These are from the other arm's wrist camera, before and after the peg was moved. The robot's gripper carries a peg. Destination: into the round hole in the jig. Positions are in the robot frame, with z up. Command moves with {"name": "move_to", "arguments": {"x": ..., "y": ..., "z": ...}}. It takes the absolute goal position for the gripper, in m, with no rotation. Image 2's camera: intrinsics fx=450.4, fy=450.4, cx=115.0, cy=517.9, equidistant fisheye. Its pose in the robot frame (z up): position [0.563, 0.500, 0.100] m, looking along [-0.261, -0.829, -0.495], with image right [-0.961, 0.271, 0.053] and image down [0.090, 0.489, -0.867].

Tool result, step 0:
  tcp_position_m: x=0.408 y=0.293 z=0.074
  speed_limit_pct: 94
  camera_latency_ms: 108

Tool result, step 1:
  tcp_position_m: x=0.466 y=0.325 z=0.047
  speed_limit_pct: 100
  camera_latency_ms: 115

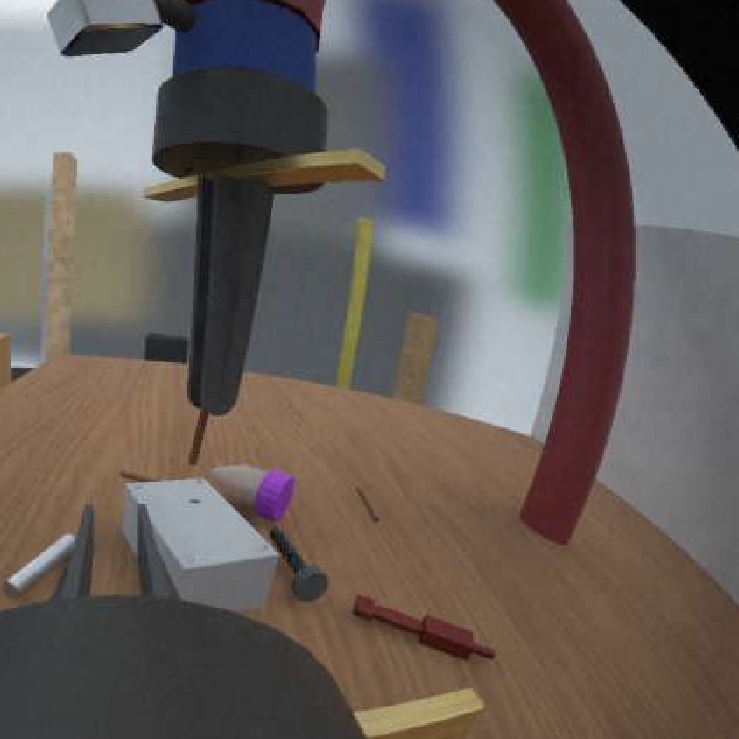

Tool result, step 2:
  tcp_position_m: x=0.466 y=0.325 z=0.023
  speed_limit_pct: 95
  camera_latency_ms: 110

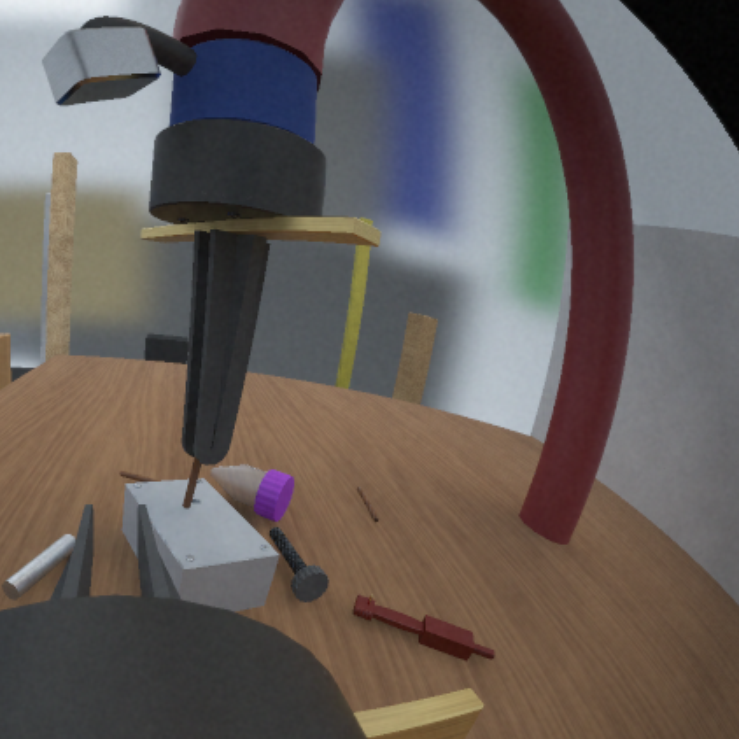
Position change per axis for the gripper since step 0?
x=0.058 y=0.032 z=-0.051
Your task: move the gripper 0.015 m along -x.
{"name": "move_to", "arguments": {"x": 0.451, "y": 0.325, "z": 0.023}}
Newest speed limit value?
95%
